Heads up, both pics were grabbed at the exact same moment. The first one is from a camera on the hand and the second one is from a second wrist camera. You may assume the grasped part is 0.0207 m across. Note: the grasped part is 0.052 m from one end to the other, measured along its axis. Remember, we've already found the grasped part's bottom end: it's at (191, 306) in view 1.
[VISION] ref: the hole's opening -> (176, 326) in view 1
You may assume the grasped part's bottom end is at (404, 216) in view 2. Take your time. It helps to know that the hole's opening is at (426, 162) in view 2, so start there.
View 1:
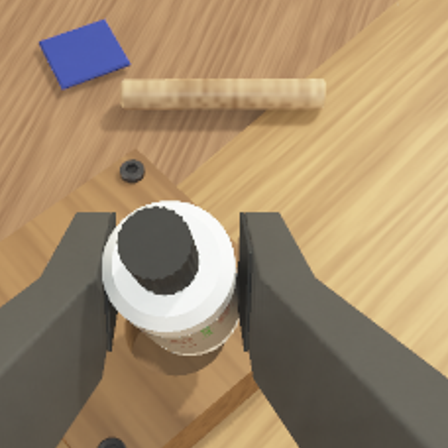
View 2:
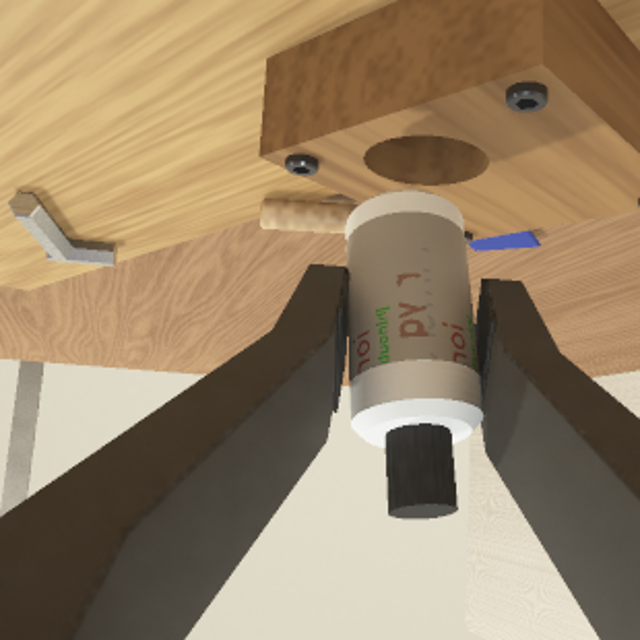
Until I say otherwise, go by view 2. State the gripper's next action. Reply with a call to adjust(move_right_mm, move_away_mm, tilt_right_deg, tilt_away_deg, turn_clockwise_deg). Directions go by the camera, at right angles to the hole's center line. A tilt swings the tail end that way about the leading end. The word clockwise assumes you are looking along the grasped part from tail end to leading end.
adjust(3.6, 0.2, -5, 15, 0)
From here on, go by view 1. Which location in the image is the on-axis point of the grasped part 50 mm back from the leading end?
(156, 246)
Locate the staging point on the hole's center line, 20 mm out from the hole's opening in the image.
(172, 285)
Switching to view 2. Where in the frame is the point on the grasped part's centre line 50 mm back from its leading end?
(422, 496)
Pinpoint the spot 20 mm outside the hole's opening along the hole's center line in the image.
(422, 269)
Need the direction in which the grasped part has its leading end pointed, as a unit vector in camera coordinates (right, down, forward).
[-0.06, -0.90, 0.43]
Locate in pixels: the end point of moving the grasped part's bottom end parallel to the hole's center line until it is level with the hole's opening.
(406, 161)
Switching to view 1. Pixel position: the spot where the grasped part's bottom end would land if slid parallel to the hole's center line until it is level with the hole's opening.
(192, 326)
